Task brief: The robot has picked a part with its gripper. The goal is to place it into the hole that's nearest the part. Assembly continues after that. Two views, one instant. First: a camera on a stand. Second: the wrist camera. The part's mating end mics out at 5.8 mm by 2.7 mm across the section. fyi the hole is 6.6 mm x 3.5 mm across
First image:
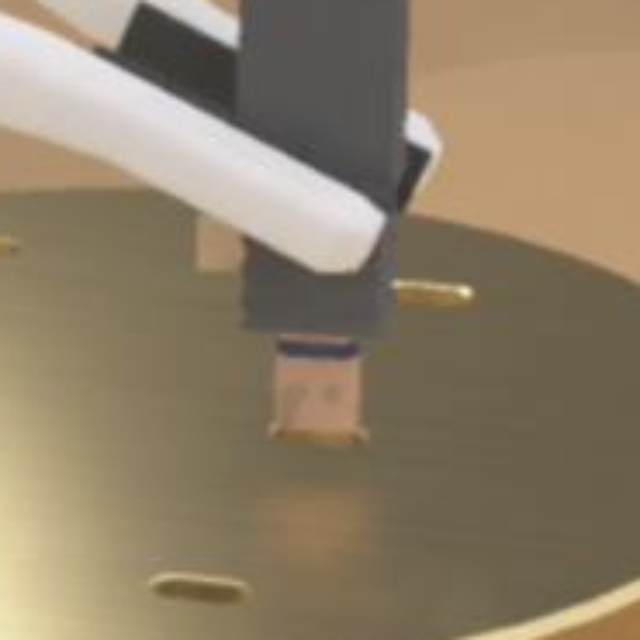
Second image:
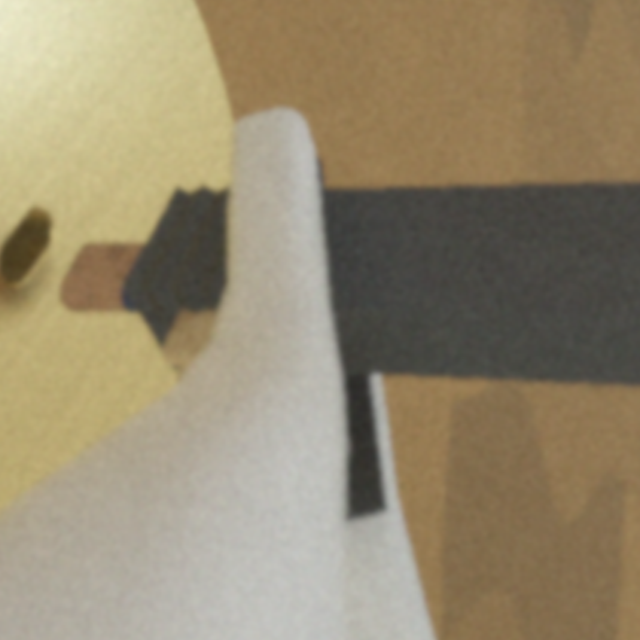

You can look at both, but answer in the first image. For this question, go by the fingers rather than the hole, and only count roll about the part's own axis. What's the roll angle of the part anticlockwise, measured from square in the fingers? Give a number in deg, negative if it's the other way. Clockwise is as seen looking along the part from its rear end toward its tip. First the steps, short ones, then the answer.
Across its tip, its midline runs from x=275, y=421 to x=358, y=426
Square in the fingers, that would run from x=276, y=419 to x=357, y=428
So it's rolled about 7° anticlockwise
Answer: 7
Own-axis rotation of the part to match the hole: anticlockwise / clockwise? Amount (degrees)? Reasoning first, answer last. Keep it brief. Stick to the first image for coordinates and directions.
Across its tip, its midline runs from x=275, y=421 to x=358, y=426
Matched to the hole, that would run from x=276, y=419 to x=357, y=428
So it's rolled about 7° anticlockwise
Answer: clockwise, 7 degrees
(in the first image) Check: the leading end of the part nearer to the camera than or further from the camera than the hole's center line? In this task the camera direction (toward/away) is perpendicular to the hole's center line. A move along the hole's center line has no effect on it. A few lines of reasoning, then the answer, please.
The first image: tip at x=317, y=424, hole at x=318, y=433
The second image: tip at x=78, y=276, hole at x=27, y=245
Let g be the gap along the axis, d the offset away from the first image's camera, and s the offset to the right in the first image
s ≈ -0.1 mm
In the first image it looks 0.7 mm out along the axis: 0.93 g + 0.38 d = 0.7
In the second image it looks 3.6 mm out along the axis: 0.78 g - 0.51 d + 0.35 s = 3.6
Solving: g = 2.3 mm, d = -3.7 mm
Answer: nearer
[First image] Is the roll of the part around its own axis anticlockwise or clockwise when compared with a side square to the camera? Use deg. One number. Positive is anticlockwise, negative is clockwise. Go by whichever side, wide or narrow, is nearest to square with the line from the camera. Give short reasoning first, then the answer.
Across its tip, its midline runs from x=275, y=421 to x=358, y=426
Square to the camera, that would run from x=275, y=423 to x=359, y=424
So it's rolled about 9° clockwise
Answer: -9
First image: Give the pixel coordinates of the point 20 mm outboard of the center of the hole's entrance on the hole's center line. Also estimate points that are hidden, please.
x=322, y=162
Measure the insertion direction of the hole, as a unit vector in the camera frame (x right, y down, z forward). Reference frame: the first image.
[0.03, 0.91, 0.42]
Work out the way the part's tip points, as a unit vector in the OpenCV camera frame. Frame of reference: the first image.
[0.03, 0.91, 0.41]
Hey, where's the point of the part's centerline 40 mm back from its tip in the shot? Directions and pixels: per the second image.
x=634, y=281
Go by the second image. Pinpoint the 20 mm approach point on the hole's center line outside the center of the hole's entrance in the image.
x=279, y=247
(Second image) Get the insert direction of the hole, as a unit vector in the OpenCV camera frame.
[-0.91, 0.01, 0.41]
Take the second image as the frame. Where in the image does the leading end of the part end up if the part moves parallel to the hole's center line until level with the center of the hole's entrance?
x=53, y=276
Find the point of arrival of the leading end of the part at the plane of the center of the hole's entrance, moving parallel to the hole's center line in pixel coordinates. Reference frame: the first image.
x=316, y=453
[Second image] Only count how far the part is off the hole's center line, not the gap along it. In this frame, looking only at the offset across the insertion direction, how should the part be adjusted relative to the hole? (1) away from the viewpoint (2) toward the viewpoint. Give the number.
2
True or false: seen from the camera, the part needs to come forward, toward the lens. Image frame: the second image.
True
